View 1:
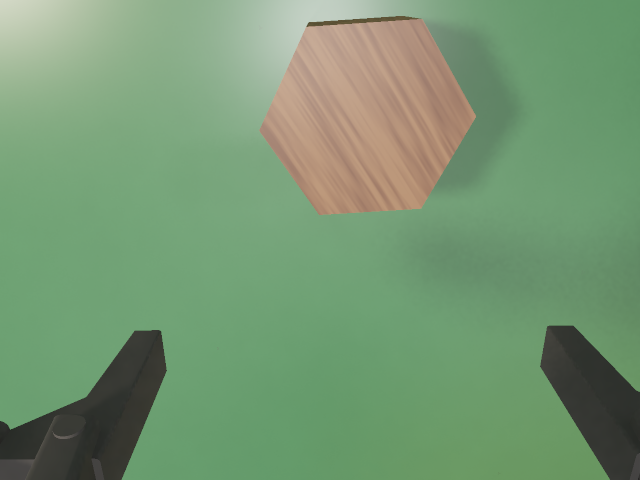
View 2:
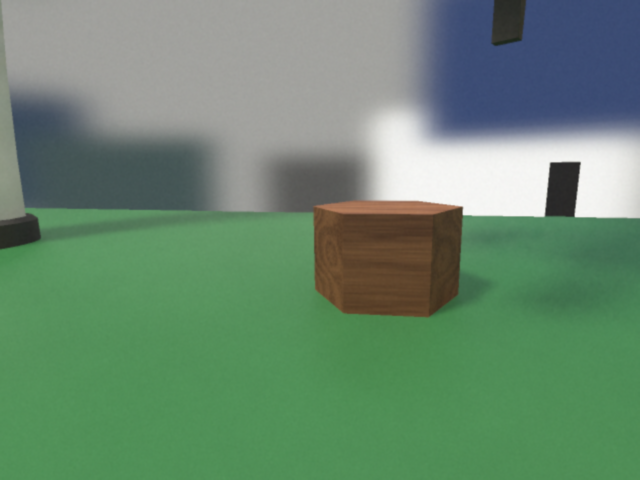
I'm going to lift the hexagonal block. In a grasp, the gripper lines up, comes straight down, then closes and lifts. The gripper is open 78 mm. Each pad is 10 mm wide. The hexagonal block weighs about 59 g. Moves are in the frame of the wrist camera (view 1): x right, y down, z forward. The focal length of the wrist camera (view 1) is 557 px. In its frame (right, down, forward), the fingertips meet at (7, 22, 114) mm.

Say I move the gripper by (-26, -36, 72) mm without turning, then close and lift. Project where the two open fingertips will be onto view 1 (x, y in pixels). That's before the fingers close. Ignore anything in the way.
(148, 199) and (380, 196)

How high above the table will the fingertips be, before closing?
22 mm

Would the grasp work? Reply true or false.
false

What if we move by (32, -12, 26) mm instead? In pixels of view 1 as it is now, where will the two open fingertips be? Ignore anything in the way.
(321, 282) and (630, 278)

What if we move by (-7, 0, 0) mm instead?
(128, 350) and (507, 345)

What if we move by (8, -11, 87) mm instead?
(253, 273) and (468, 271)

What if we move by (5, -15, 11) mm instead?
(199, 274) and (545, 270)

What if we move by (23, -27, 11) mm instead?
(281, 219) and (628, 215)

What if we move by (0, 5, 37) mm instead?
(201, 343) and (489, 340)

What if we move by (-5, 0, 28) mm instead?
(175, 328) and (480, 324)
